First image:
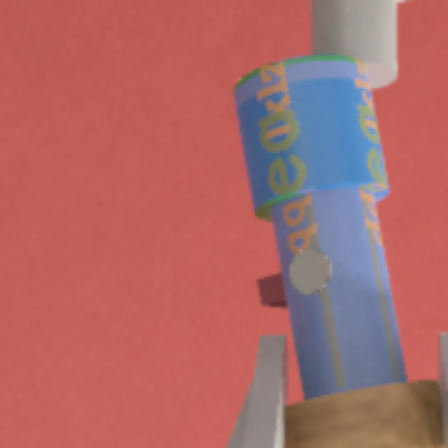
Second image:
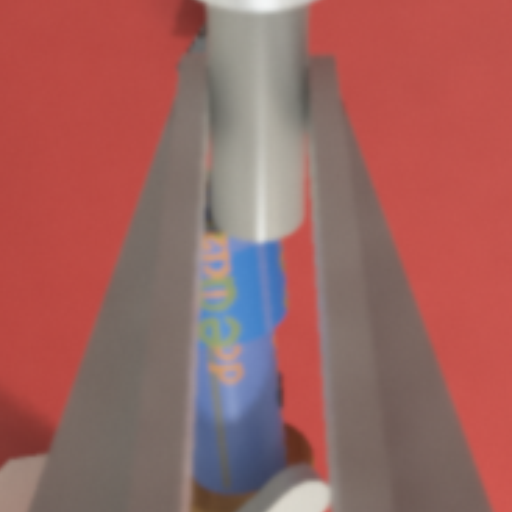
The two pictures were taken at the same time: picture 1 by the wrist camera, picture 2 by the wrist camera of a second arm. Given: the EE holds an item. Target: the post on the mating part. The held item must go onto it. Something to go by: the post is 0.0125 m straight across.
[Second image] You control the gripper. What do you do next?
Tilt the item's back end 4.8 degrees left and 8.4 degrees to the far side, pivoting on its leading end. Move the item 6.6 mm right and 5.3 mm to the near side. Then guide it straight on.
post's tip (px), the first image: [354, 76]
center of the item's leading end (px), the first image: [299, 79]
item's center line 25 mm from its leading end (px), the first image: [330, 251]
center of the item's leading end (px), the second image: [208, 198]
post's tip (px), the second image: [257, 212]
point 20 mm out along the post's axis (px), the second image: [257, 323]
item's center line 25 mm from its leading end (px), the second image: [225, 349]
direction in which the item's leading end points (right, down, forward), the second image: [-0.09, -0.90, -0.42]
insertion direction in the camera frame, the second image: [0.00, -0.83, -0.55]
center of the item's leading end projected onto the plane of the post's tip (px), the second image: [208, 188]
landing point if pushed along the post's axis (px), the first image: [299, 68]

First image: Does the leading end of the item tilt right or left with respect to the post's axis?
left

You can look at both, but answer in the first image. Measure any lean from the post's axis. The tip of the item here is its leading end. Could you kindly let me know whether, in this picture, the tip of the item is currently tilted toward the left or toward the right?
The tip is tilted toward the left.
